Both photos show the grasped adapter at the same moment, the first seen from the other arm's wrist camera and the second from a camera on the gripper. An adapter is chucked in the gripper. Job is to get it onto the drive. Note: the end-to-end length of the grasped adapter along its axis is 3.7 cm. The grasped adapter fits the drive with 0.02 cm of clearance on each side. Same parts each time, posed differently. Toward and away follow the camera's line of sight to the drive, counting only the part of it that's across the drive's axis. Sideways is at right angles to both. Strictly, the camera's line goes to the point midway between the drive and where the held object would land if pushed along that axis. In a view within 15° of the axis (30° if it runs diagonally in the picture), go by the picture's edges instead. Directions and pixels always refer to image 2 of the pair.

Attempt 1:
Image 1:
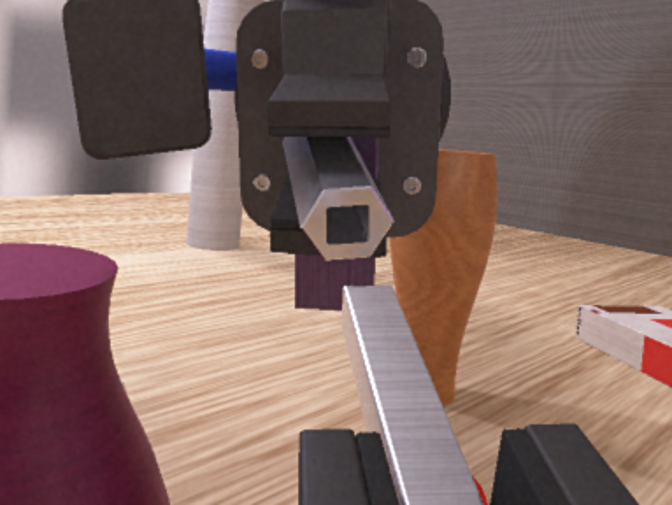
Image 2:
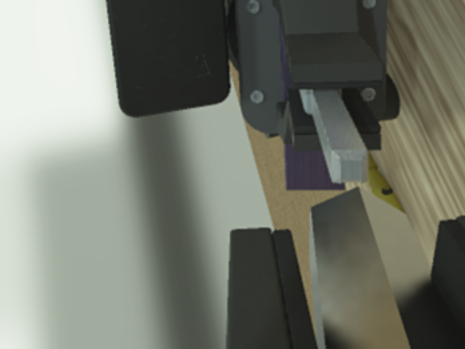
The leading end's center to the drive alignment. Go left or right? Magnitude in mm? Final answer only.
Right, 2.6 mm
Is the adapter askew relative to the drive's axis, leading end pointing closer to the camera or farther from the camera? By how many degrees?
Farther, 2°
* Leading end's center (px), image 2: (355, 233)

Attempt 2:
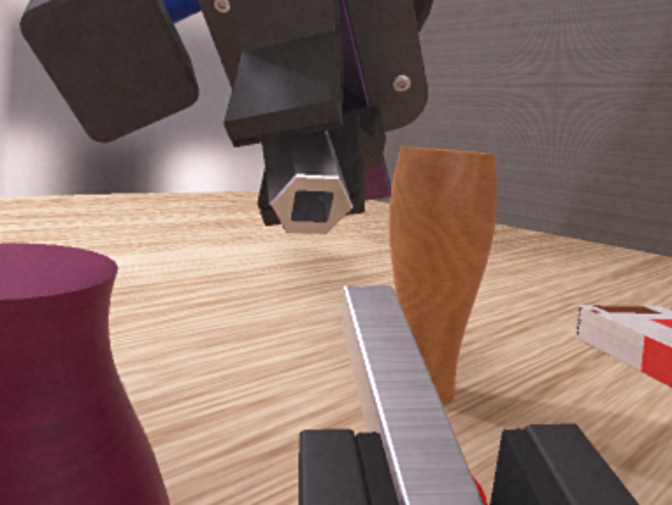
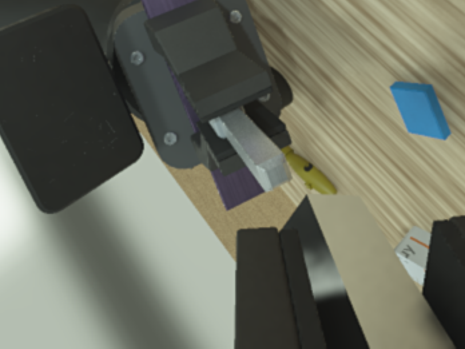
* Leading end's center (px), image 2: (328, 236)
